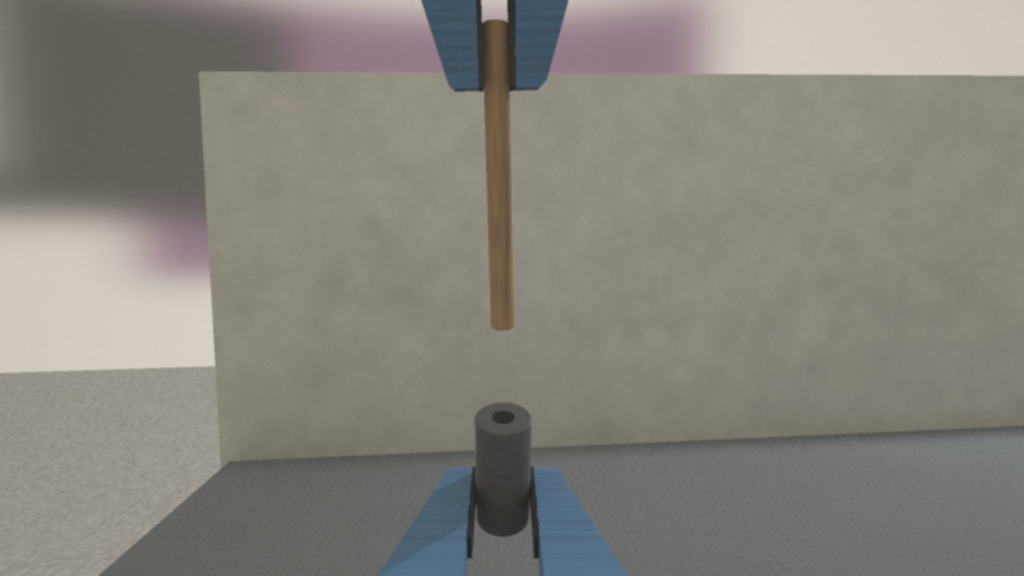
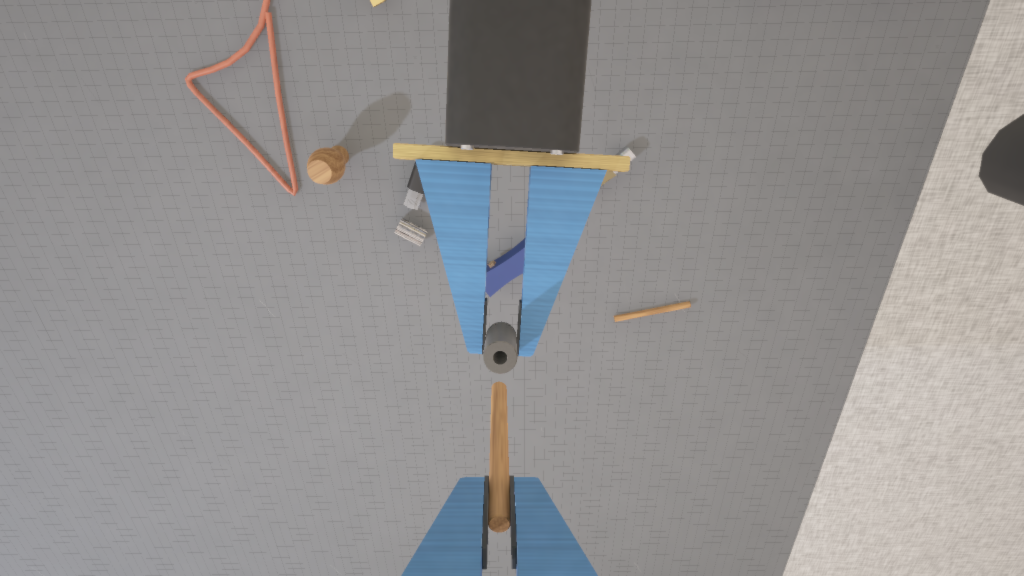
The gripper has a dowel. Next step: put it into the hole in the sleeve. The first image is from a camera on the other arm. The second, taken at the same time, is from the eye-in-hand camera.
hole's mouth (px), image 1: [503, 417]
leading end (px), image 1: [502, 327]
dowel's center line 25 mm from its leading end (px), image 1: [499, 220]
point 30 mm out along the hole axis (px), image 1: [503, 302]
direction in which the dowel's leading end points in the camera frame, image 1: [0.02, 0.98, 0.22]
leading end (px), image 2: [499, 388]
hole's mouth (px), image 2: [500, 357]
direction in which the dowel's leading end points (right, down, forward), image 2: [-0.01, -0.32, 0.95]
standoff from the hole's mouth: 22.1 mm
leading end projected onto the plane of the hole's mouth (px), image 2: [500, 367]
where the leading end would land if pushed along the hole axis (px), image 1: [502, 407]
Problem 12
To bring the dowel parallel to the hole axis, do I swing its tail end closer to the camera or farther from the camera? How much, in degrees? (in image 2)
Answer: 8 degrees closer
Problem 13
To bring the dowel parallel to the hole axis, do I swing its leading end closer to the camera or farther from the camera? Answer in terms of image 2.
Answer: farther
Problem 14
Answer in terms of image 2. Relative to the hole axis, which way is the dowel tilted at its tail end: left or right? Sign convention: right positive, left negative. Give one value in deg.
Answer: 1
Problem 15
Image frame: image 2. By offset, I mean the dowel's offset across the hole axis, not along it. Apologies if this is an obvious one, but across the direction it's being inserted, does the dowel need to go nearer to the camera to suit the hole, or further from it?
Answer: nearer
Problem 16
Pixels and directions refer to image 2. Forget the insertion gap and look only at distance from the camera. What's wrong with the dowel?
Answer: Too far from the camera.
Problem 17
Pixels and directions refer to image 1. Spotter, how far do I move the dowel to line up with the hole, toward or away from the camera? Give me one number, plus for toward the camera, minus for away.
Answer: +4.0 mm
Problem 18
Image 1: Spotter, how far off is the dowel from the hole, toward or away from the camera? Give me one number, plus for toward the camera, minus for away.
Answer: -4.0 mm
